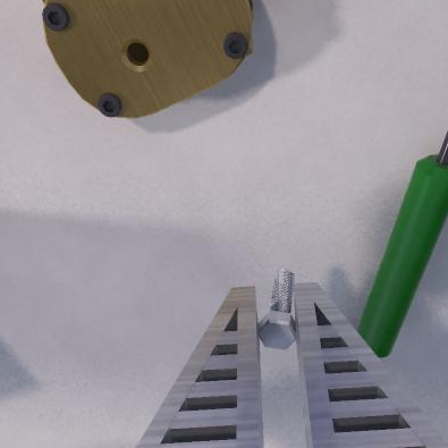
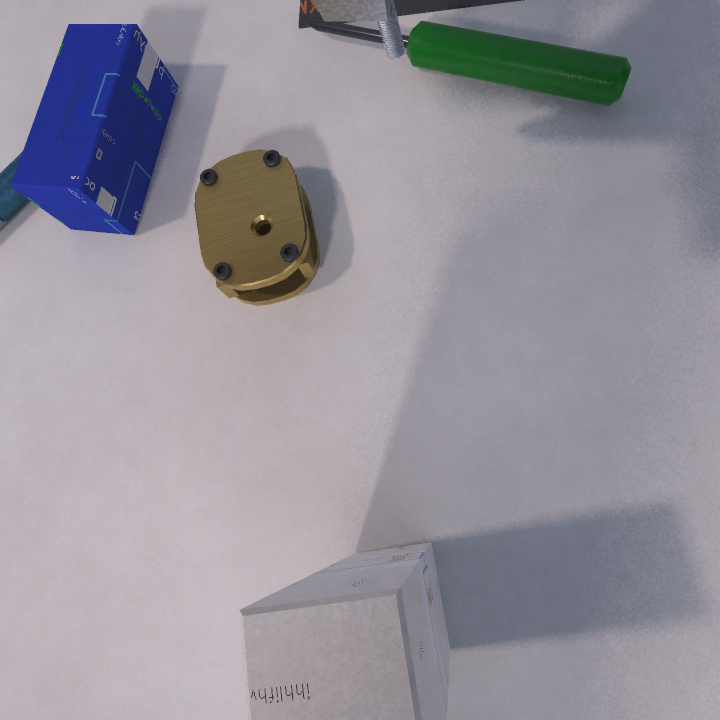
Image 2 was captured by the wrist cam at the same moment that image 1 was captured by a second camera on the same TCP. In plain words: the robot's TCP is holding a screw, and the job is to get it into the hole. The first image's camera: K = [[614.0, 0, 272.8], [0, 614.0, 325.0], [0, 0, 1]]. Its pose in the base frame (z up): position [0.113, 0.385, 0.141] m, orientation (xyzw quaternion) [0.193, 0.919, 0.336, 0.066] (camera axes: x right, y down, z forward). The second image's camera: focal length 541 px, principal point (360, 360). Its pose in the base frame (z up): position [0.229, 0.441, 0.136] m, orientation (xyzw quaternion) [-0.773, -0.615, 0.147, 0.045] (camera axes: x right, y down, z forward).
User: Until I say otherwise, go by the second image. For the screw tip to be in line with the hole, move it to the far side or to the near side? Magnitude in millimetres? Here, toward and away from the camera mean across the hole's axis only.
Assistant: Near side, 7.6 mm
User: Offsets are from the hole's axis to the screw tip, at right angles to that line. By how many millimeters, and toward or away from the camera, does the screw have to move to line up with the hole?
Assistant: 7.6 mm toward the camera.
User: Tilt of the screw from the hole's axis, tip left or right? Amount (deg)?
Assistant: Right, 6°
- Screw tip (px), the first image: (285, 277)
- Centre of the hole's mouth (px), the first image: (136, 55)
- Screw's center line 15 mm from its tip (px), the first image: (279, 322)
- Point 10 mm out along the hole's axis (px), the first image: (128, 72)
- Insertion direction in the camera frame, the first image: [-0.01, -0.64, 0.77]
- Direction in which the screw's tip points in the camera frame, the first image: [0.09, -0.60, 0.80]
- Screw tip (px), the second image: (395, 52)
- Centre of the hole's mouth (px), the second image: (261, 225)
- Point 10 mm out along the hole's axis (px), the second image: (247, 205)
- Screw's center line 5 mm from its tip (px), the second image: (391, 34)
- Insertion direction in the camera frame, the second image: [0.17, 0.25, 0.95]
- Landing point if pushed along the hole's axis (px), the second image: (407, 138)
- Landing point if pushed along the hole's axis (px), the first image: (282, 205)
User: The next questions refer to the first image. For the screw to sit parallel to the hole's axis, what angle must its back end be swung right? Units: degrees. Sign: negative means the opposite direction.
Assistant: 6
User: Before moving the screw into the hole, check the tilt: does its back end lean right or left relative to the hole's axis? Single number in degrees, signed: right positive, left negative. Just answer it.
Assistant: -6
